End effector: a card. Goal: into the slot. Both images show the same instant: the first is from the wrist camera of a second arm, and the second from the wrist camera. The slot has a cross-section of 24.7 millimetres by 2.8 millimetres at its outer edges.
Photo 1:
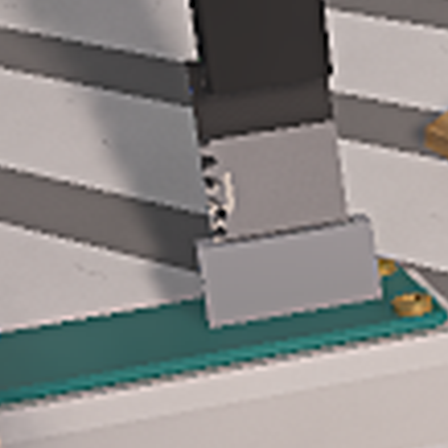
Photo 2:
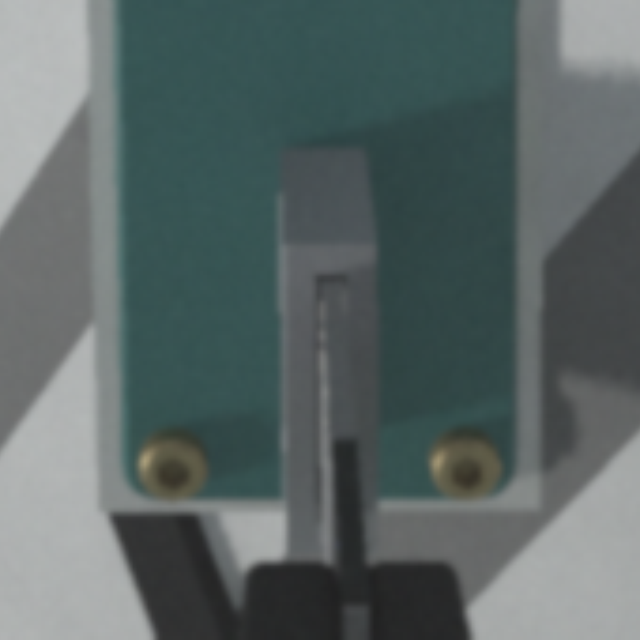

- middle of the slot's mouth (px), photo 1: (282, 230)
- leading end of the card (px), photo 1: (281, 230)
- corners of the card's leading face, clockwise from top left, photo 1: (213, 240), (347, 217), (349, 219), (214, 242)
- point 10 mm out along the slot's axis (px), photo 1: (274, 175)
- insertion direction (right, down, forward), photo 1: [0.14, 0.98, 0.11]
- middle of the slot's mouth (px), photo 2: (331, 400)
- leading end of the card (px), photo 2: (331, 400)
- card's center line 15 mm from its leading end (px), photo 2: (342, 545)
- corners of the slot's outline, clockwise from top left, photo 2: (315, 275), (345, 275), (347, 523), (317, 523)
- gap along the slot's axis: 0.02 cm
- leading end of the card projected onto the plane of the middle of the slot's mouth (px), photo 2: (331, 398)
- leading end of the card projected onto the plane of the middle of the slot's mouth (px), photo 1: (281, 231)
